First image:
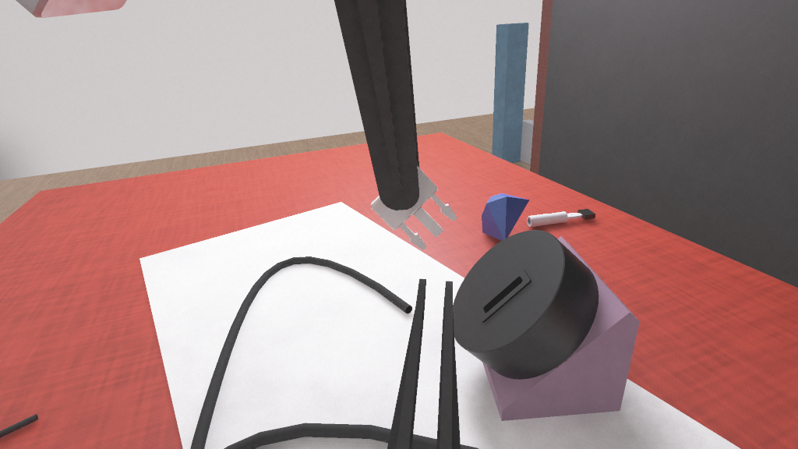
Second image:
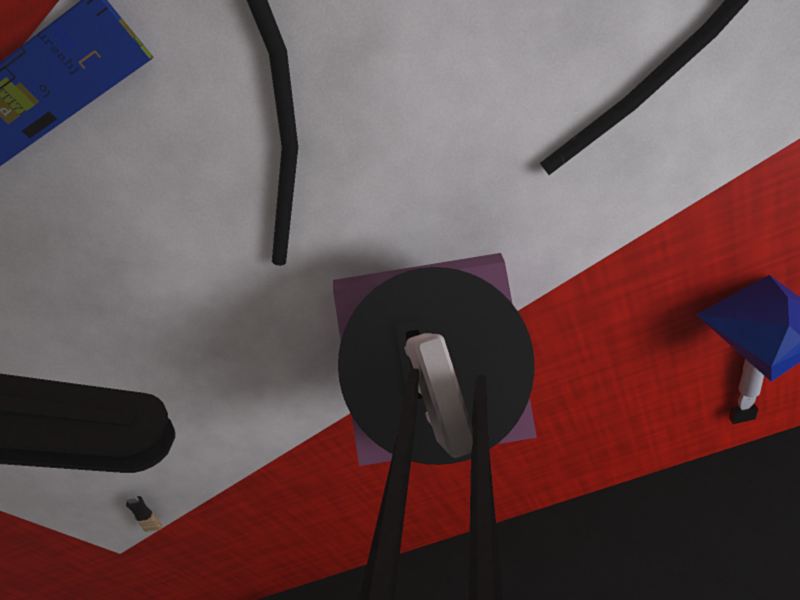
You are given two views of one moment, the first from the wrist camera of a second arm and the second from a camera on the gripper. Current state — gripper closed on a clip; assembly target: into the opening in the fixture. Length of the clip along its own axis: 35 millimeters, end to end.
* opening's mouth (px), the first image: [502, 294]
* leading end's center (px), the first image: [439, 233]
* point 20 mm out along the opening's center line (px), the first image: [477, 274]
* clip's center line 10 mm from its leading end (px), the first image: [426, 219]
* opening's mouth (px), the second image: [417, 364]
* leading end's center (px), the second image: [422, 381]
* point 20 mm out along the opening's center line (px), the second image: [418, 365]
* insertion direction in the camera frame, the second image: [0.02, 0.09, 1.00]
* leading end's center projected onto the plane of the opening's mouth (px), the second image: [420, 373]
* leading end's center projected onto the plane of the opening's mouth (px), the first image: [507, 289]
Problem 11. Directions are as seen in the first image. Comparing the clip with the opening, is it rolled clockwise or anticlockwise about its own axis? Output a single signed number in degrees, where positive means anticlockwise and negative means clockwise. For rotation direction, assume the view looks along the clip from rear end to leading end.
9
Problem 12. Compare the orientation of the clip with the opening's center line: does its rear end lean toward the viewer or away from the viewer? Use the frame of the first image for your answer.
away
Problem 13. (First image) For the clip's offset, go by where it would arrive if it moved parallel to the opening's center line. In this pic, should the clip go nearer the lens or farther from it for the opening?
Farther
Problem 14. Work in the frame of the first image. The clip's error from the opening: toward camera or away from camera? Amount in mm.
Toward camera, 0.6 mm.
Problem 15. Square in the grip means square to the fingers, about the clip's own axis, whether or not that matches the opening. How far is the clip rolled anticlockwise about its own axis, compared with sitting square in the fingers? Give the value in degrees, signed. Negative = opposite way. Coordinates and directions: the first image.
22
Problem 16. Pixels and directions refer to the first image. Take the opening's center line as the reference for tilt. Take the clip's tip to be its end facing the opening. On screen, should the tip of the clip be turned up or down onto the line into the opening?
up
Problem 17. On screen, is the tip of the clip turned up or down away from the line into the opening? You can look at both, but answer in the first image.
down
